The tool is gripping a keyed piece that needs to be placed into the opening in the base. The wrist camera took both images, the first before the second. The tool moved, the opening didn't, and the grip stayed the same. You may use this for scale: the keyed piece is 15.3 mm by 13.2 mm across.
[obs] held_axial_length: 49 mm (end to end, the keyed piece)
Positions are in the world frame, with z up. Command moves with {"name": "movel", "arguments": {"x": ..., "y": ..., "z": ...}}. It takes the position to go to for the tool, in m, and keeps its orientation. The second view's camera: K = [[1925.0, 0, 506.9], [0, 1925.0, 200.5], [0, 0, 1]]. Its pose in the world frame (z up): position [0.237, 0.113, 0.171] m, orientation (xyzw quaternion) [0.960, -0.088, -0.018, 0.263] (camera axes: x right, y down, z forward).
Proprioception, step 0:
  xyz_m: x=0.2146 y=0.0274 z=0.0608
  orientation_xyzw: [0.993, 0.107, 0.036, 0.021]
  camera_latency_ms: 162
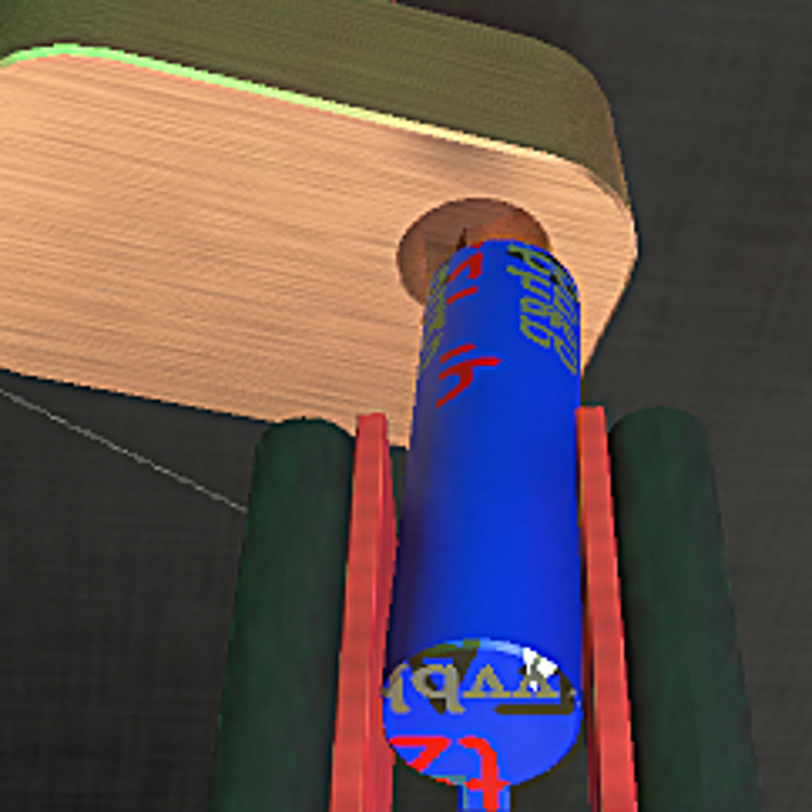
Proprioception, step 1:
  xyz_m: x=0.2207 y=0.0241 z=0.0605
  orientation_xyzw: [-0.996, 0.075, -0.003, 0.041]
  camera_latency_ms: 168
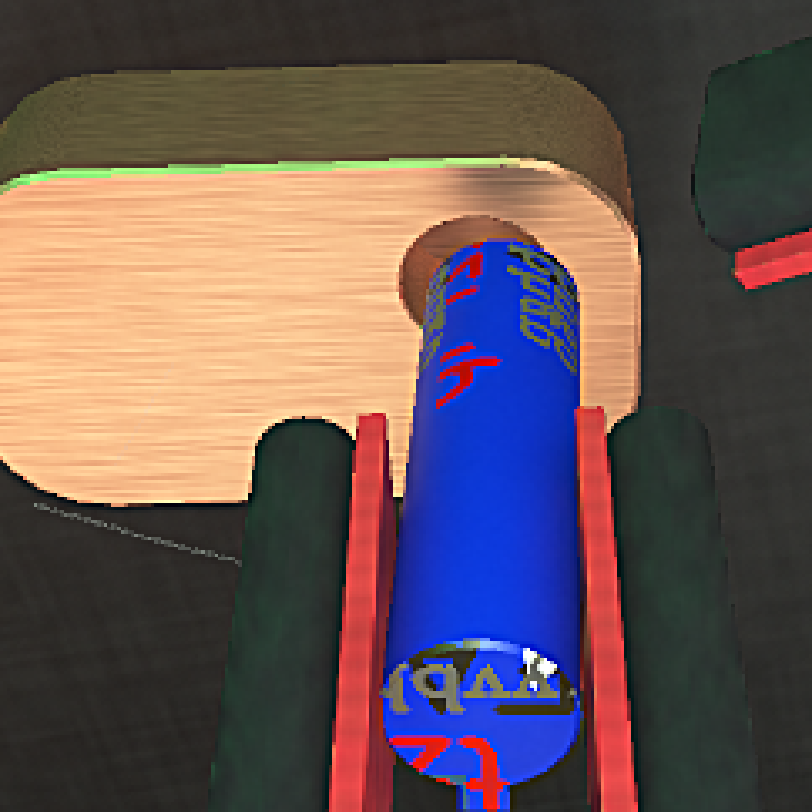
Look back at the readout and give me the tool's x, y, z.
x=0.2207 y=0.0241 z=0.0605
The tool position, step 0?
x=0.2146 y=0.0274 z=0.0608
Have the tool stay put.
{"name": "movel", "arguments": {"x": 0.2207, "y": 0.0241, "z": 0.0605}}
